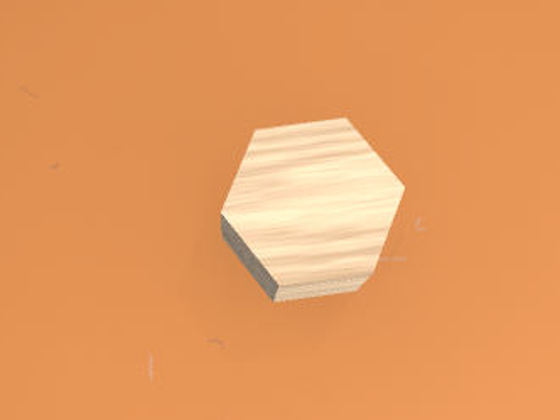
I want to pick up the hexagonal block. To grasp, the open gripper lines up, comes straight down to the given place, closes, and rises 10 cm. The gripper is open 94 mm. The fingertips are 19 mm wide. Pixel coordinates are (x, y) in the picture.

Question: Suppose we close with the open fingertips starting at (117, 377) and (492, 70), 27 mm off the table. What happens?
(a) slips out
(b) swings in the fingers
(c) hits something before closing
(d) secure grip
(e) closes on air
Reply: e
